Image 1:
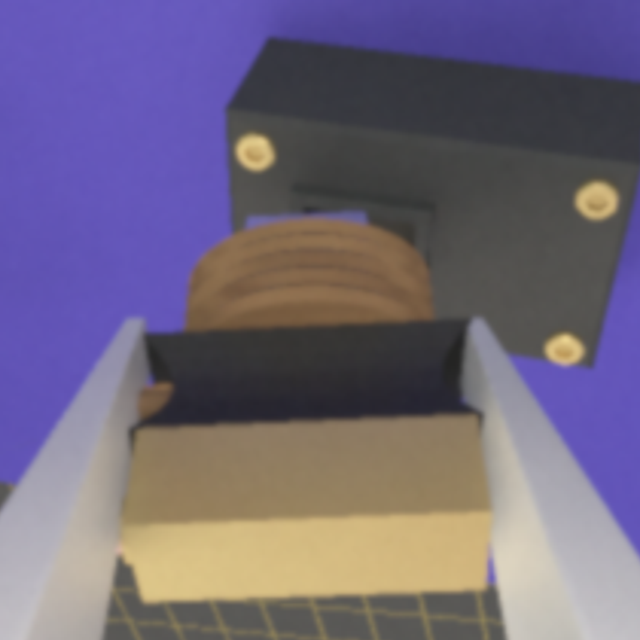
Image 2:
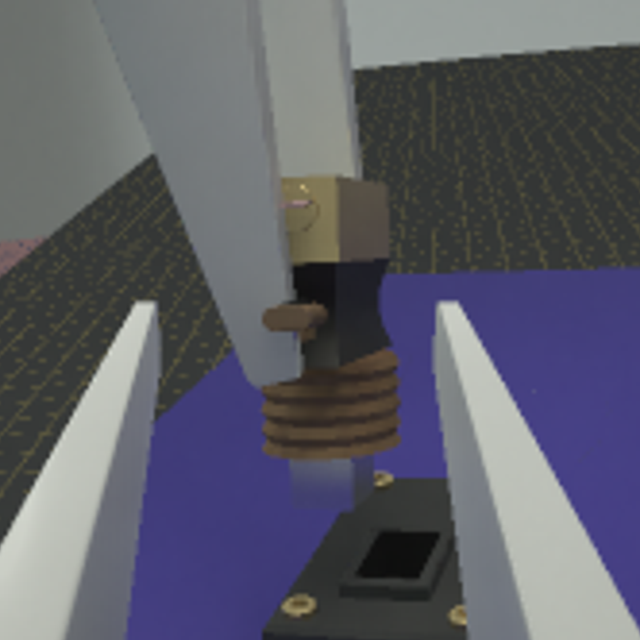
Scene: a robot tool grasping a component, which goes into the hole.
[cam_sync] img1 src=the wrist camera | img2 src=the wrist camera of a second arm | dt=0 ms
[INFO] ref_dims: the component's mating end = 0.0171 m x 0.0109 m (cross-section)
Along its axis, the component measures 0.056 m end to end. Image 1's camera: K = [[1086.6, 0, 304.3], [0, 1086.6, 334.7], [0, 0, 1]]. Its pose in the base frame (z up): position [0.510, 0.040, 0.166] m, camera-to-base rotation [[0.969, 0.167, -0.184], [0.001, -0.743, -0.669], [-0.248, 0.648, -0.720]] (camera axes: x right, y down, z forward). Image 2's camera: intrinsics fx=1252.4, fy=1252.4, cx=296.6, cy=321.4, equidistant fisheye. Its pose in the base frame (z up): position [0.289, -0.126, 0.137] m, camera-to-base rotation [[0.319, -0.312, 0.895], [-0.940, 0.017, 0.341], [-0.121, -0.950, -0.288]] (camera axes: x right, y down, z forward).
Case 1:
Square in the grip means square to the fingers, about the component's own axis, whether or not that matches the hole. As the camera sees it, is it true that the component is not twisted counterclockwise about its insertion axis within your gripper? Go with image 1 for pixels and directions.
No

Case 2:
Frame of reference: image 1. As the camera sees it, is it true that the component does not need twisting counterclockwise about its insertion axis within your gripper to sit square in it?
Yes

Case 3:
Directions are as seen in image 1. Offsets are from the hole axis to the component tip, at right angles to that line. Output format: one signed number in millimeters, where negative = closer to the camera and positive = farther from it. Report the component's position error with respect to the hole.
-8

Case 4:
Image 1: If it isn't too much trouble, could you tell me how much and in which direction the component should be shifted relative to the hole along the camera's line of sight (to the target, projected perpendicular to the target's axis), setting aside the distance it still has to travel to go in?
8 mm away from the camera

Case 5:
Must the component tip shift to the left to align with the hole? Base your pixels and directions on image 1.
No

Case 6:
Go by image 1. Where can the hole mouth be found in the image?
(357, 246)

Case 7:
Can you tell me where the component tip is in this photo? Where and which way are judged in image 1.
(308, 242)

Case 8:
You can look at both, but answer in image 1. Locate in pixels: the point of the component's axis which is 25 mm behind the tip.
(308, 361)

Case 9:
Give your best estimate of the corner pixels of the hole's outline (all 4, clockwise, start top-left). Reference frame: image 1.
(302, 207), (416, 224), (411, 283), (302, 266)

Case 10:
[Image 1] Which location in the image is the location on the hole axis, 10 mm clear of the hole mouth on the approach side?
(344, 284)

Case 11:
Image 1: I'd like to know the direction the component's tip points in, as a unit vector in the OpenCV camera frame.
[0.00, -0.67, 0.74]

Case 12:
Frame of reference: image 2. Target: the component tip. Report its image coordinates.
(334, 500)

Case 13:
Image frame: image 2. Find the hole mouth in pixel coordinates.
(398, 554)

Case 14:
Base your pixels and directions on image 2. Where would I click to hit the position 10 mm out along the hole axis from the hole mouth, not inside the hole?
(393, 505)

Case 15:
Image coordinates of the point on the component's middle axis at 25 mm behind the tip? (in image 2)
(330, 359)

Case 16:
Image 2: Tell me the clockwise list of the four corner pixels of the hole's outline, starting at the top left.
(380, 530), (441, 532), (418, 579), (353, 576)

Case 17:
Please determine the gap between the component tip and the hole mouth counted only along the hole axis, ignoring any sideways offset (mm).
13

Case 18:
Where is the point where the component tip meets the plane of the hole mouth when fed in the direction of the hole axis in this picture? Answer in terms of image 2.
(342, 564)

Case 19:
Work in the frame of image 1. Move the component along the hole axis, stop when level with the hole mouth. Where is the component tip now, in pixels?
(329, 193)

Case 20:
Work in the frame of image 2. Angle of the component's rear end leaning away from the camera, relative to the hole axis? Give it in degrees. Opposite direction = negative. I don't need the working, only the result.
13

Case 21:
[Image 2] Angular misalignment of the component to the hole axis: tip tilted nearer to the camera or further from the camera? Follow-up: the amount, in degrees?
13 deg nearer

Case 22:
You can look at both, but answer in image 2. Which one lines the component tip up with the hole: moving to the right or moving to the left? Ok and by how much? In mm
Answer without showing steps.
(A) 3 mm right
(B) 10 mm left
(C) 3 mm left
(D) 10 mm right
D

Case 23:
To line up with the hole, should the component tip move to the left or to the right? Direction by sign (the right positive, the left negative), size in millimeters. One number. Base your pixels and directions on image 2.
10

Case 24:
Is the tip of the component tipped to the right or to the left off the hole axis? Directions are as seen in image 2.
Left

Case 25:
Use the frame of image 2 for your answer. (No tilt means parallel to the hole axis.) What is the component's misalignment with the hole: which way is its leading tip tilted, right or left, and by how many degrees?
Left, 5 degrees
